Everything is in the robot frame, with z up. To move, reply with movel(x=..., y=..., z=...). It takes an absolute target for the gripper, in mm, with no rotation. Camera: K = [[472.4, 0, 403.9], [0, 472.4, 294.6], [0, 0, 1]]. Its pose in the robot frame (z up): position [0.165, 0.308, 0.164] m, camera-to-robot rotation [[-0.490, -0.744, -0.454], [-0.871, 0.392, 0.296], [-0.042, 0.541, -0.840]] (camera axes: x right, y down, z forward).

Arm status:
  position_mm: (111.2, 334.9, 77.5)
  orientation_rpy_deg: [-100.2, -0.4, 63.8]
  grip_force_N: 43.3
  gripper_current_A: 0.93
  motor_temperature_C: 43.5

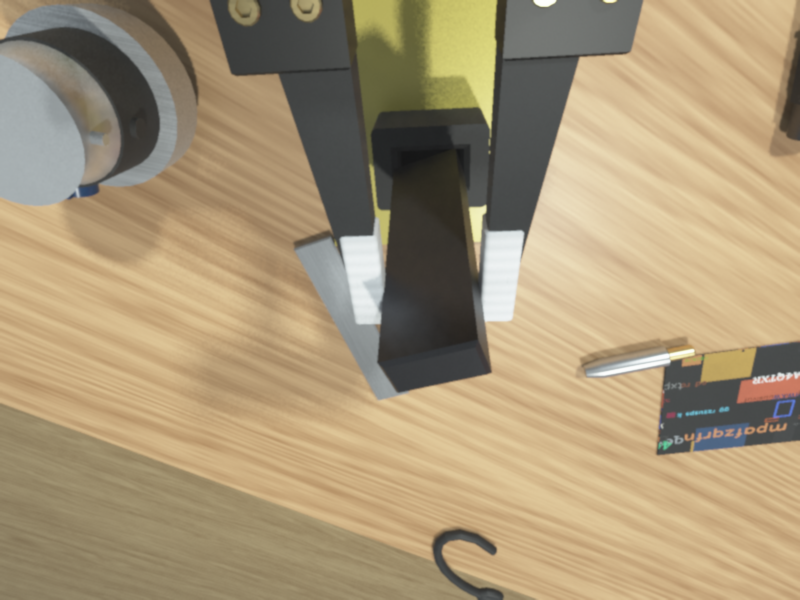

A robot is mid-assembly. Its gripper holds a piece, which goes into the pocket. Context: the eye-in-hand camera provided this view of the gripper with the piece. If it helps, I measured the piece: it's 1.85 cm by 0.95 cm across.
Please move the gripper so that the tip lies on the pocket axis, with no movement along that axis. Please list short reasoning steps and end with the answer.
Now at (111.2, 334.9, 77.5)
Move by (-0.5, -0.2, 0.0)
x: 111.2 - 0.5 = 110.7
y: 334.9 - 0.2 = 334.7
z: 77.5 + 0.0 = 77.5
Answer: movel(x=110.7, y=334.7, z=77.5)
